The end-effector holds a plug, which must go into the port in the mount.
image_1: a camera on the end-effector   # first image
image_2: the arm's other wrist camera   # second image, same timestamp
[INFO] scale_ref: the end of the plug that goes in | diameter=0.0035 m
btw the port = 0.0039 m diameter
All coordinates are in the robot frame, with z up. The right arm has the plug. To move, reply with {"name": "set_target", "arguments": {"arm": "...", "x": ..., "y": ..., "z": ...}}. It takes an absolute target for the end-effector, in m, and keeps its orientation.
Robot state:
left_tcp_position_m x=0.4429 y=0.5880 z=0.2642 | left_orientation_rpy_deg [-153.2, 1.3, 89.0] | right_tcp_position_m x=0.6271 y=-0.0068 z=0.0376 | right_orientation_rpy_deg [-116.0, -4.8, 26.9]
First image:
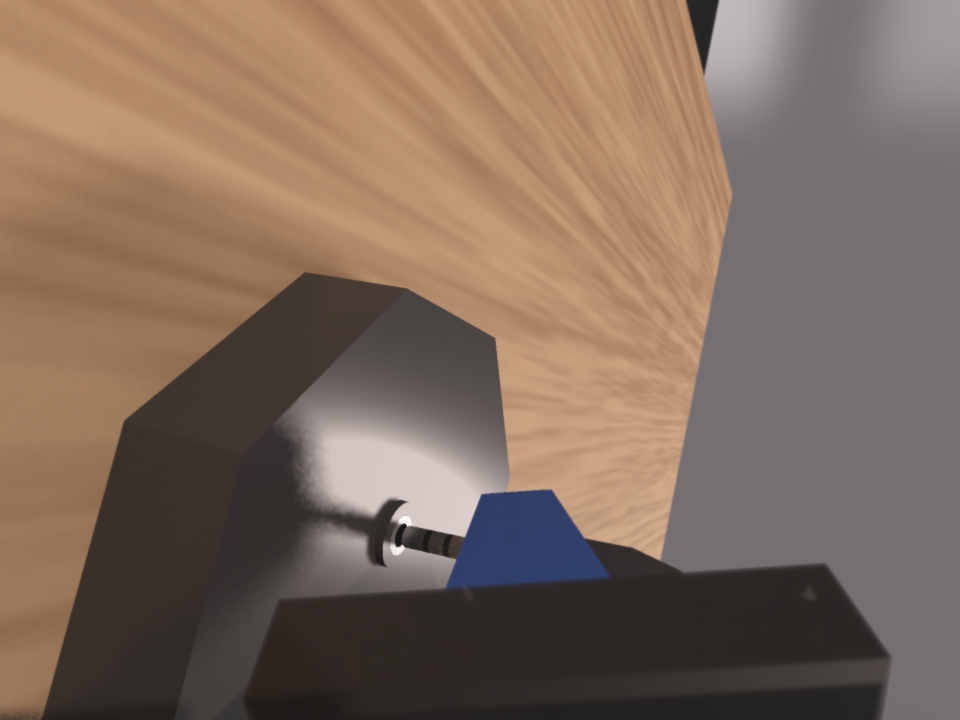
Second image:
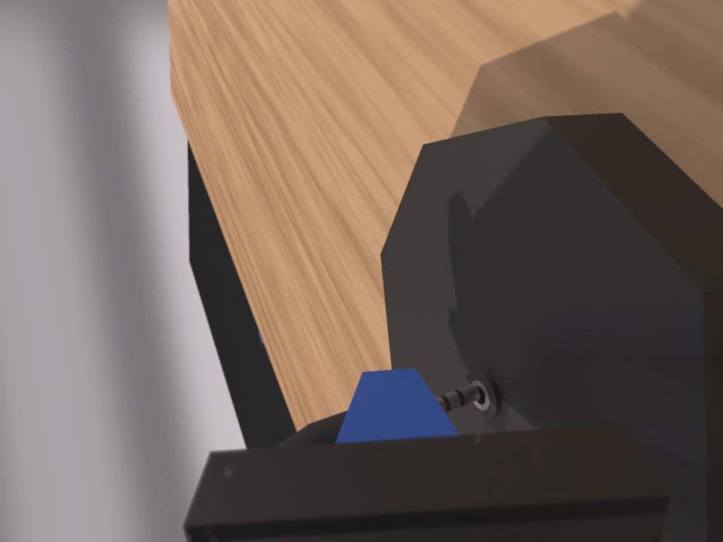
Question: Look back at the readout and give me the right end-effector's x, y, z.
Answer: x=0.6271 y=-0.0068 z=0.0376
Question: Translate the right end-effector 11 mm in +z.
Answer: {"name": "set_target", "arguments": {"arm": "right", "x": 0.6271, "y": -0.0068, "z": 0.0486}}
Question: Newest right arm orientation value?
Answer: [-116.0, -4.8, 26.9]
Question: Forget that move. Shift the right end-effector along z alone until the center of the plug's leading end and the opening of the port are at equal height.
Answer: {"name": "set_target", "arguments": {"arm": "right", "x": 0.6271, "y": -0.0068, "z": 0.0373}}
